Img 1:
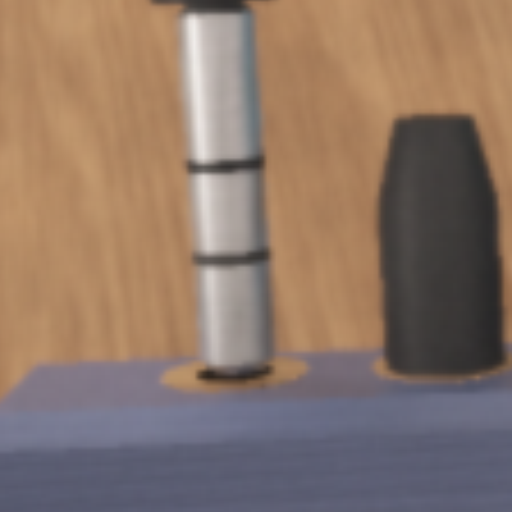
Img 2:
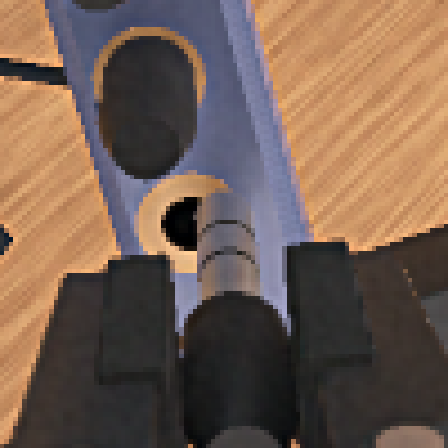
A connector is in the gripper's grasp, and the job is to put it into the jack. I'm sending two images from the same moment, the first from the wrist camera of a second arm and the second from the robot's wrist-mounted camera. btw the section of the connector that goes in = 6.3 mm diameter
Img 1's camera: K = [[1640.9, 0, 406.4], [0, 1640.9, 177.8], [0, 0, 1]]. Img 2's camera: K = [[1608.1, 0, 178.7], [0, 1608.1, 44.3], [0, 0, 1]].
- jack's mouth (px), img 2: (190, 224)
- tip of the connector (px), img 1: (239, 367)
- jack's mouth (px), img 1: (235, 373)
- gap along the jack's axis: 1.5 mm
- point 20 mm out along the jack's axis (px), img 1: (218, 139)
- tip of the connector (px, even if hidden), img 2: (223, 212)
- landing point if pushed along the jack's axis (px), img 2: (223, 207)

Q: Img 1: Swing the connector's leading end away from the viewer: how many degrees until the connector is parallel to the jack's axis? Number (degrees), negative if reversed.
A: 0
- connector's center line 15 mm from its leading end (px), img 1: (227, 186)
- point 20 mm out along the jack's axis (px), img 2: (193, 304)
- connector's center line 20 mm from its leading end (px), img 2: (230, 292)

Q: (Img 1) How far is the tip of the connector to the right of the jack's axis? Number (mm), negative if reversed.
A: +0.4
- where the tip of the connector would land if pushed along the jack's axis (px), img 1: (240, 384)

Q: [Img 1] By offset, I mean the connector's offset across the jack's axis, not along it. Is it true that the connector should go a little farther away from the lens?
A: Yes
